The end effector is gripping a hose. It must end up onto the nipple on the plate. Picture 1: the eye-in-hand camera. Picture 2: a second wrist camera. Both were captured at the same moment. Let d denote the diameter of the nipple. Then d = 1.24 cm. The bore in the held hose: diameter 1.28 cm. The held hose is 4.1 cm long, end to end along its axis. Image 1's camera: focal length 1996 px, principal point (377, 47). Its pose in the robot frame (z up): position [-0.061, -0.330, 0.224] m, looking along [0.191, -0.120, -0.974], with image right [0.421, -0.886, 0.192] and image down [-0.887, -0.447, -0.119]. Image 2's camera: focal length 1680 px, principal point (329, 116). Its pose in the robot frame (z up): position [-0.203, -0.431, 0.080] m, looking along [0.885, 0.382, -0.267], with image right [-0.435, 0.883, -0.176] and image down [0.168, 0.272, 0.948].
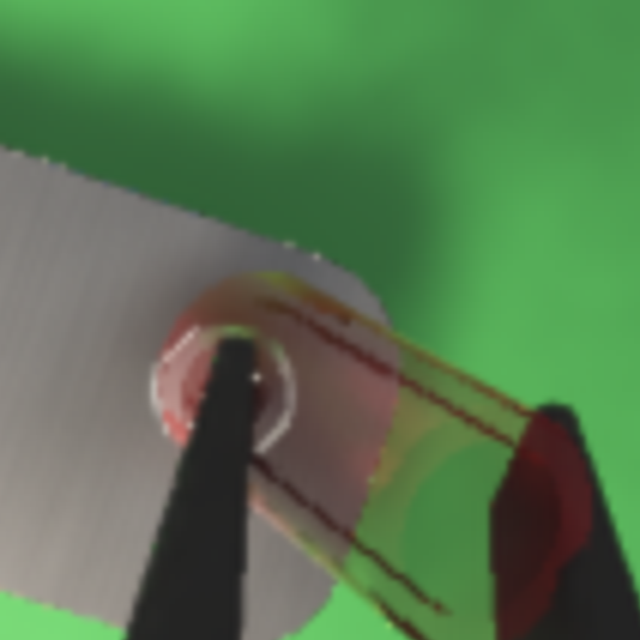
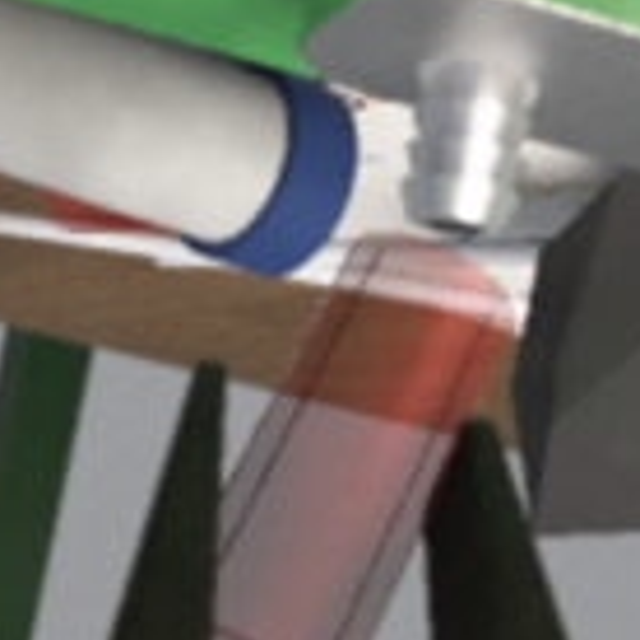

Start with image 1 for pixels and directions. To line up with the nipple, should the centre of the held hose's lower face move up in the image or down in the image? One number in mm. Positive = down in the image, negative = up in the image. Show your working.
Leading end at (252, 369), nipple at (234, 395)
Gap along the axis ≈ 5.3 mm
Pushed straight on, it lands at (244, 367)
Its miss has a component of 28.0 px up in the image
Scale that way ≈ 11.26 px/mm
Offset = 28.0 / 11.26 = 2.5 mm
Answer: 2.5

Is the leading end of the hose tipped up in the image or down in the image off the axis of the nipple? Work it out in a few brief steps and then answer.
Leading end at (252, 369)
30 mm back along its center line: (411, 480)
If it were straight, that would be at (306, 385)
The difference has a component of 97.9 px down in the image
At about 13.83 px/mm, that's 97.9 / 13.83 = 7.1 mm
Its tail end leans asin(7.1 / 30) = 14° that way, so its leading end points up in the image
Answer: Up

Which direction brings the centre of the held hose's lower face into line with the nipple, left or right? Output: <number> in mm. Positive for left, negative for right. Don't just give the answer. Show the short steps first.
Leading end at (252, 369), nipple at (234, 395)
Gap along the axis ≈ 5.3 mm
Pushed straight on, it lands at (244, 367)
Its miss has a component of 10.3 px right
Scale that way ≈ 11.06 px/mm
Offset = 10.3 / 11.06 = 0.9 mm
Answer: 0.9

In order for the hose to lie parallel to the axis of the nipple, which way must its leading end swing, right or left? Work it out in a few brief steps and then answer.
Leading end at (252, 369)
30 mm back along its center line: (411, 480)
If it were straight, that would be at (306, 385)
The difference has a component of 110.5 px right
At about 13.38 px/mm, that's 110.5 / 13.38 = 8.3 mm
Its tail end leans asin(8.3 / 30) = 16° that way, so its leading end points left
Answer: Right

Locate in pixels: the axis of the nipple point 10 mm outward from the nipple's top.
(248, 401)

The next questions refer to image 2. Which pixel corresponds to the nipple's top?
(454, 227)

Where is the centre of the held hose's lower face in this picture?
(434, 282)

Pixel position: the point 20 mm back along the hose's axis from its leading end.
(348, 458)

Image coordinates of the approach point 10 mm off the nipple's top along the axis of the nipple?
(438, 327)

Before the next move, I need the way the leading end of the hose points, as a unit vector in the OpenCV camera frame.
[0.43, -0.77, 0.47]

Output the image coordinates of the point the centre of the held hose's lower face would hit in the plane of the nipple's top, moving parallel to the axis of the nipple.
(442, 230)

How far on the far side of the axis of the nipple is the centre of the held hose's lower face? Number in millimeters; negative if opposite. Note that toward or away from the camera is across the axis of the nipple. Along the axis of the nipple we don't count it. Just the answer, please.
2.4
